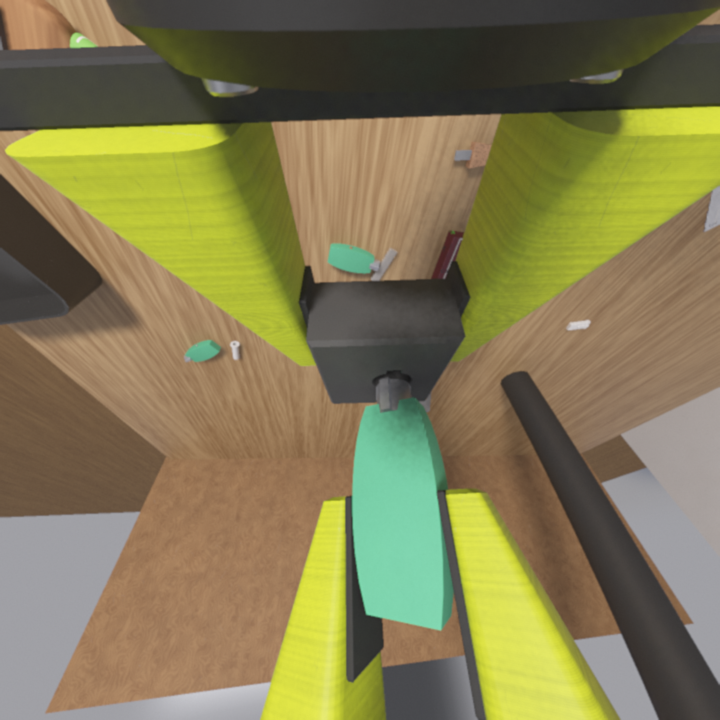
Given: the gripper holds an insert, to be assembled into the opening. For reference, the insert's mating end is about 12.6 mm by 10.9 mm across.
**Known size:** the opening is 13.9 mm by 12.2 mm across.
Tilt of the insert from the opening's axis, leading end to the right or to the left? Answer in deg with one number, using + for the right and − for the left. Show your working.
Leading end at [393, 386]
50 mm back along its center line: [408, 603]
If it were straight, that would be at [412, 599]
The difference has a component of 5.1 px to the left
At about 4.69 px/mm, that's 5.1 / 4.69 = 1.1 mm
Its back end leans asin(1.1 / 50) = 1° that way, so its leading end points to the right
So: 1
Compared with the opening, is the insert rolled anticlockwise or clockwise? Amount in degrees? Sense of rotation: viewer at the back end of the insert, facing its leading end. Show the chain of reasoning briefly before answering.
Across its leading end, its midline runs from [378, 389] to [408, 382]
Matched to the opening, that would run from [377, 386] to [408, 385]
So it's rolled about 28° anticlockwise
So: anticlockwise, 28°
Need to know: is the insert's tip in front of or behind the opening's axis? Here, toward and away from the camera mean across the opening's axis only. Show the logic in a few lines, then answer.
Leading end at [393, 386], opening at [392, 381]
Gap along the axis ≈ 0.5 mm
Pushed straight in, it lands at [392, 384]
Its miss has a component of 3.2 px away from the viewer
Scale that way ≈ 1.2 px/mm
Offset = 3.2 / 1.2 = 2.7 mm
So: behind
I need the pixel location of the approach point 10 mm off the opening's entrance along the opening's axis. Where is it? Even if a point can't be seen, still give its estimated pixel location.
[394, 412]
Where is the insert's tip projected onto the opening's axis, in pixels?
[392, 382]
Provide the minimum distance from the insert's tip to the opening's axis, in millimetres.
2.7 mm
